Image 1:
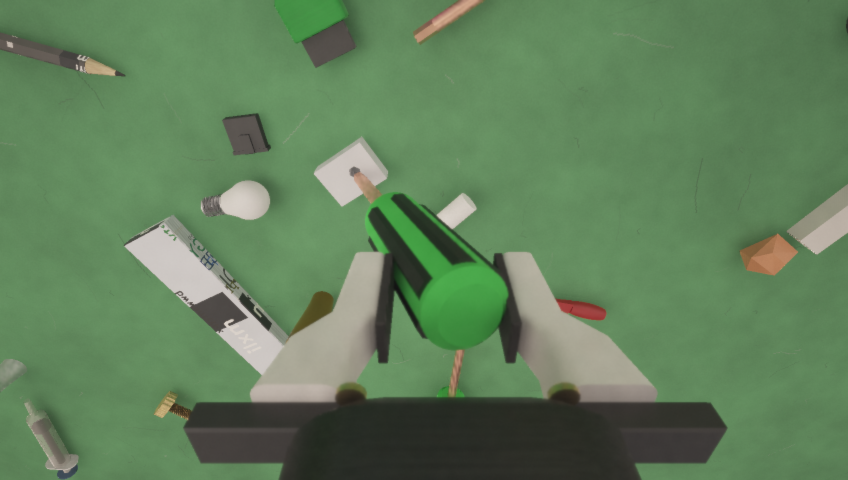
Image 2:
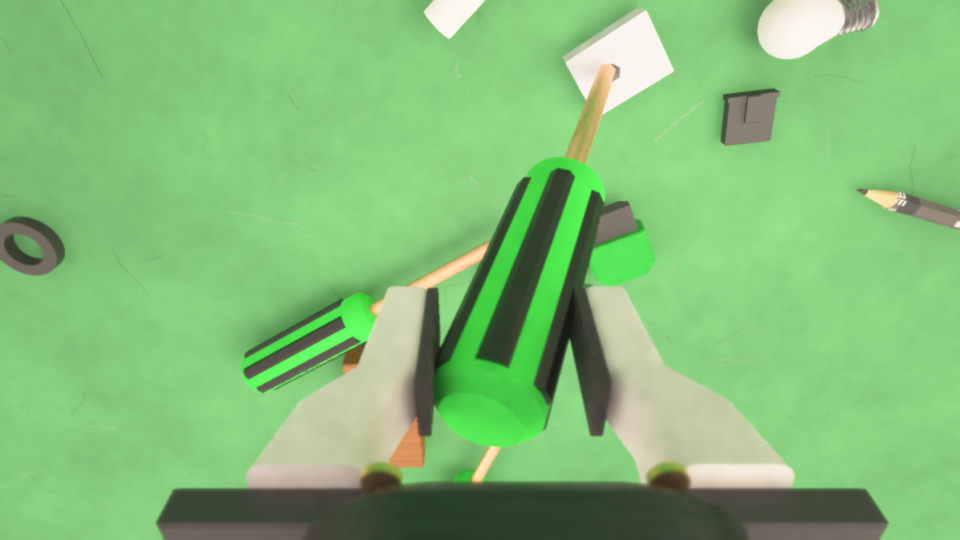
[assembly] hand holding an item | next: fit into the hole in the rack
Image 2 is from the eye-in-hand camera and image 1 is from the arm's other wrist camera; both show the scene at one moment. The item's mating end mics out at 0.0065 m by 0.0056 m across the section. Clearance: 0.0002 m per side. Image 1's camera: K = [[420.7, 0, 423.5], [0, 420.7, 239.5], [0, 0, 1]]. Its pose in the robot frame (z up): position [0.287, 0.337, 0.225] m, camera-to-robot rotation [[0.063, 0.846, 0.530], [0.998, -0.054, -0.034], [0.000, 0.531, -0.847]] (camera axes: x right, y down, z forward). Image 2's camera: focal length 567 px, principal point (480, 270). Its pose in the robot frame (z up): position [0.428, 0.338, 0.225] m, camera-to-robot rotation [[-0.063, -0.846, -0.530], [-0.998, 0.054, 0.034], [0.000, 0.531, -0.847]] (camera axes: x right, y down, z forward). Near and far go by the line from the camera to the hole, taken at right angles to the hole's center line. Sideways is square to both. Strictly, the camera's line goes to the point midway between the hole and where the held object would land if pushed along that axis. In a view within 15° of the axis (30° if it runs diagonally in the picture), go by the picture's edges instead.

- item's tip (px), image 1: (359, 177)
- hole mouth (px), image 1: (354, 172)
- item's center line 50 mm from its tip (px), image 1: (378, 200)
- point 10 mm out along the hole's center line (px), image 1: (352, 179)
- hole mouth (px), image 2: (611, 73)
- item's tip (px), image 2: (607, 71)
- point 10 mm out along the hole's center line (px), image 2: (617, 79)
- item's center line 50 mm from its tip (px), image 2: (582, 139)
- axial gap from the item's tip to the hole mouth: 3.7 mm
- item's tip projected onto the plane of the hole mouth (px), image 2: (605, 68)
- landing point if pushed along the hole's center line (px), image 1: (359, 174)
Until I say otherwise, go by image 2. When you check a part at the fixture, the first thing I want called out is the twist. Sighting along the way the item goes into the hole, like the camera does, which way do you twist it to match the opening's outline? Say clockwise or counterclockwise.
counterclockwise
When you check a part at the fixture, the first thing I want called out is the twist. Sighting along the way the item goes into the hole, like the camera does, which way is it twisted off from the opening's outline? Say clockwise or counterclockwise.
clockwise
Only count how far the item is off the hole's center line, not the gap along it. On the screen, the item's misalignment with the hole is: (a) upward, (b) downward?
(a) upward
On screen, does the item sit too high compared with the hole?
Yes
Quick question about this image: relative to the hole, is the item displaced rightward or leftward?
It's displaced leftward.
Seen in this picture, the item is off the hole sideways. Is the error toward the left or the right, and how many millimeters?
Toward the left, 2.7 mm
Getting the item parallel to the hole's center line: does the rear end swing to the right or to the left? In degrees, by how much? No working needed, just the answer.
right, 17.7°
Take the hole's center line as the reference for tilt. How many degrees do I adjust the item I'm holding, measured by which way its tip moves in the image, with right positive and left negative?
-17.7°
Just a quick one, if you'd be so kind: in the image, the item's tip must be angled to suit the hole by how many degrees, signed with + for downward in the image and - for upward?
+10.7°
